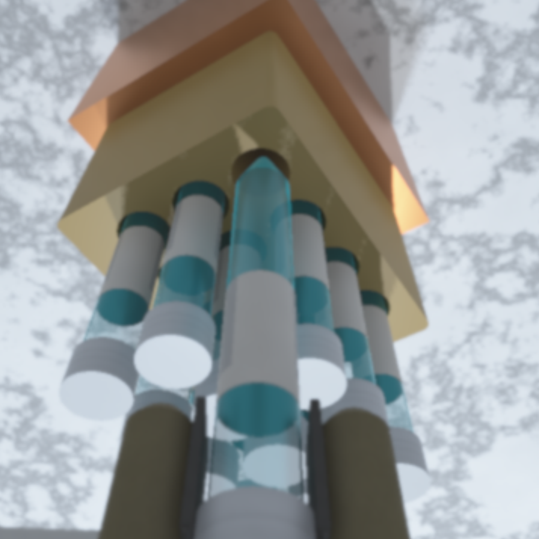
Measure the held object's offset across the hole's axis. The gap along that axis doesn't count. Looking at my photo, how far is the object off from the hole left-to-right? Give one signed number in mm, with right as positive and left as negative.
+0.7 mm
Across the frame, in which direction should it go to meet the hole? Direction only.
left
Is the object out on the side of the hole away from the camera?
No
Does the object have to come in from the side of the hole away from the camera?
No
